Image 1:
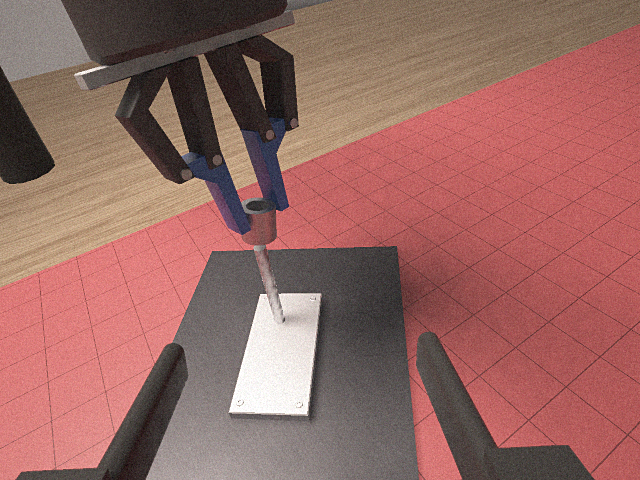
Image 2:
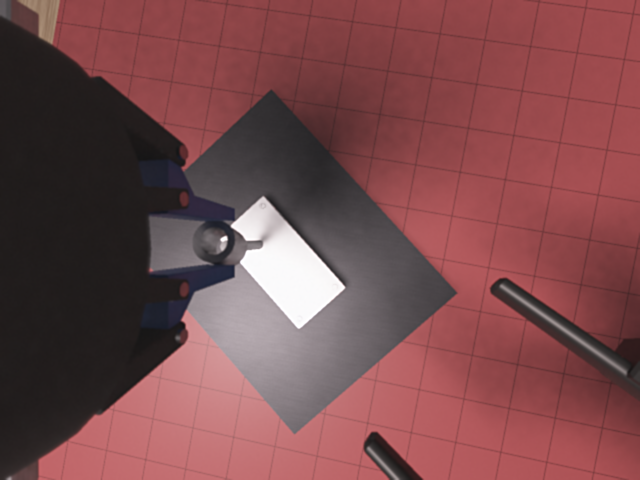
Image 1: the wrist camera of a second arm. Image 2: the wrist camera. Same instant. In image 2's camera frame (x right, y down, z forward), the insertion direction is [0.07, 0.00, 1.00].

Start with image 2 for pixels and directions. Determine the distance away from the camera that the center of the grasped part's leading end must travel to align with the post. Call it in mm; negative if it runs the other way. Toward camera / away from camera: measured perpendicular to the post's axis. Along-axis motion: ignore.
4.2

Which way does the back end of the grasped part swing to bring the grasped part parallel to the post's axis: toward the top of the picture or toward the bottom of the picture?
down

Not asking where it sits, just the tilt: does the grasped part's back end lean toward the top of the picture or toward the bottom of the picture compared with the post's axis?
up
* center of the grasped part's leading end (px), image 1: (259, 236)
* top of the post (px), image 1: (259, 247)
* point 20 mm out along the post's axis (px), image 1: (251, 218)
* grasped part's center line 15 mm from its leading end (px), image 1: (257, 211)
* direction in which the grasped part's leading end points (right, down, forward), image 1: [-0.02, 0.85, 0.52]
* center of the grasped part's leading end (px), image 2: (228, 248)
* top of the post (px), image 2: (227, 246)
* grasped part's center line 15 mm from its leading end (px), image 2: (216, 242)
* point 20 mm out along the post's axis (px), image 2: (212, 247)
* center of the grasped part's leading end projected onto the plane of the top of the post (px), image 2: (235, 247)
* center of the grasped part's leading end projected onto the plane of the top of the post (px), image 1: (263, 250)

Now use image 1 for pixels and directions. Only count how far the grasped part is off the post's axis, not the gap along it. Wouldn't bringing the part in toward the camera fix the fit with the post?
No

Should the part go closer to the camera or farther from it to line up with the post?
Farther
